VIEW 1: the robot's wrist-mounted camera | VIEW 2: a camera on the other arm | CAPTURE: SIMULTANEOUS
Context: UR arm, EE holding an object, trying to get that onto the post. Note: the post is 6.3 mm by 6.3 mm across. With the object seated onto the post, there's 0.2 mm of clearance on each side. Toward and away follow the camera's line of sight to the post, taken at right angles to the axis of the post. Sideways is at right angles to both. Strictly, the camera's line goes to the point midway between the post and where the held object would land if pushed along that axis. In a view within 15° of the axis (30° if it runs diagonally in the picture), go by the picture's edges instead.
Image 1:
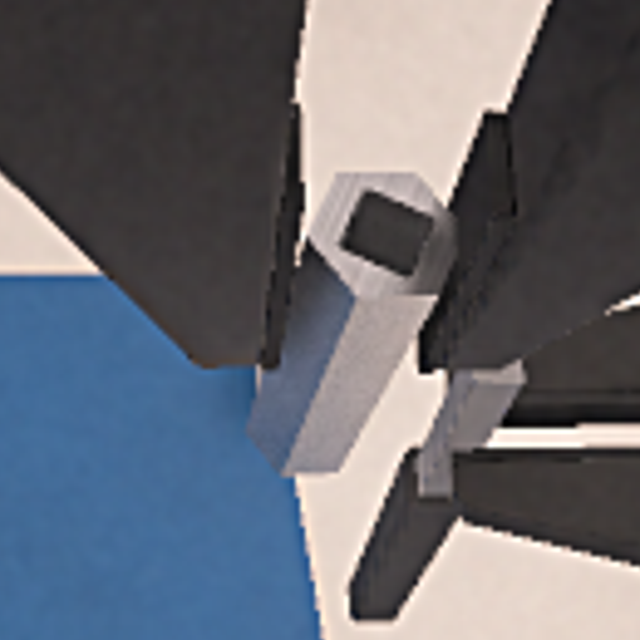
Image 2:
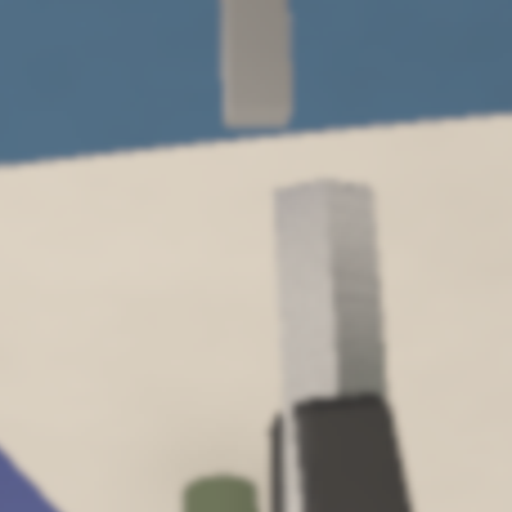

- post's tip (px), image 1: (497, 359)
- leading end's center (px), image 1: (302, 428)
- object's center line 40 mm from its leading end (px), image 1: (366, 280)
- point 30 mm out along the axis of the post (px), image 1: (555, 246)
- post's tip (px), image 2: (258, 116)
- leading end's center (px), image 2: (321, 196)
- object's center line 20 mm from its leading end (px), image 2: (331, 358)
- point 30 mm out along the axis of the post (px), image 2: (264, 412)
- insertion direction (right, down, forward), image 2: [0.00, -0.99, 0.16]
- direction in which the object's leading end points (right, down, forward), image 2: [-0.02, -0.97, 0.24]
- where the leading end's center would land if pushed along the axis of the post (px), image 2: (321, 180)
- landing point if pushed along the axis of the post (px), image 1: (301, 434)

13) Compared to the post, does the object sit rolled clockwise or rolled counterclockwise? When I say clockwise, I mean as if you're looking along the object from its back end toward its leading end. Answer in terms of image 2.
clockwise

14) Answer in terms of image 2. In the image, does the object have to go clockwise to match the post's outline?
No.

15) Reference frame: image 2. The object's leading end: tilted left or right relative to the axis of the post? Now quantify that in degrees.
left, 2°

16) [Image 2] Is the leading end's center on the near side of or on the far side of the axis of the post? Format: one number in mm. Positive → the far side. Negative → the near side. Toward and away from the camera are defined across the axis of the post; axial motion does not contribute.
25.9

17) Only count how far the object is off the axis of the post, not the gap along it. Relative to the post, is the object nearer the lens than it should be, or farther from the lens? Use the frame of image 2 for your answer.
Farther

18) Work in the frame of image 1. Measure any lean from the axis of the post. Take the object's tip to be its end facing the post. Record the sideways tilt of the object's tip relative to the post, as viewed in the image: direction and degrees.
Left, 5°

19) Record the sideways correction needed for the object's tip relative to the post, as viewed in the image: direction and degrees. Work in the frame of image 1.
Right, 5°

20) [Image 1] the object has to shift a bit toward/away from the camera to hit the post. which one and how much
away, 18.6 mm

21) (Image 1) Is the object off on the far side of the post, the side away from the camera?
No

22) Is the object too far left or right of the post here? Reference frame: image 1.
left

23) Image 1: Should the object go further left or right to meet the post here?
right
